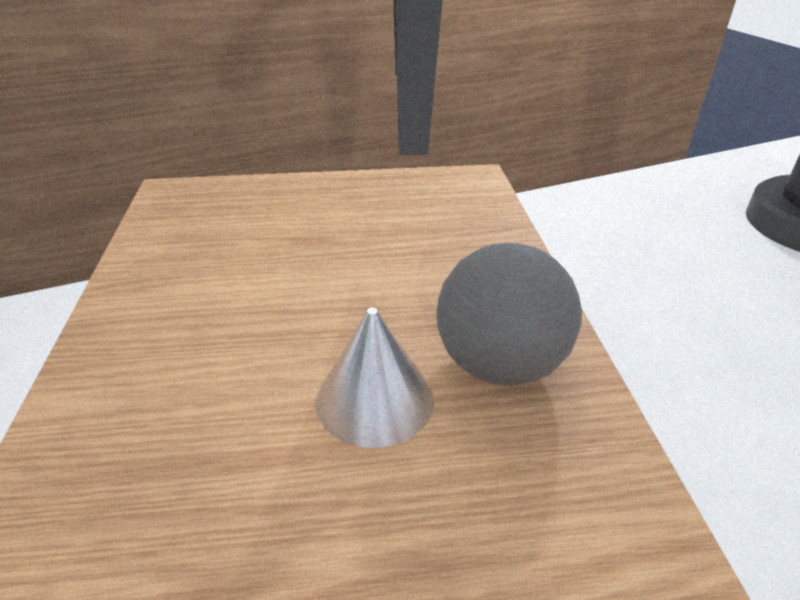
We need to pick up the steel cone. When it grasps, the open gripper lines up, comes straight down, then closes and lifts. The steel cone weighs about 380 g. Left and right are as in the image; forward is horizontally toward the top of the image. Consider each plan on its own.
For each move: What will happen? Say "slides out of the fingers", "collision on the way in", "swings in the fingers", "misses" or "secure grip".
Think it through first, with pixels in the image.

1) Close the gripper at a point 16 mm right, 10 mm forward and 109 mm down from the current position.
Open fingertips: (435, 300) and (446, 399)
Their height above the table: 36 mm
Way in: a finger hits the ball at (444, 282).
Answer: collision on the way in

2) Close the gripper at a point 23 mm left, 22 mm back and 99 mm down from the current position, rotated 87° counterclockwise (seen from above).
Open fingertips: (264, 379) and (431, 383)
Their height above the table: 45 mm
Way in: clear.
Between the pads: nothing. They close 22 mm to the side of it.
Answer: misses
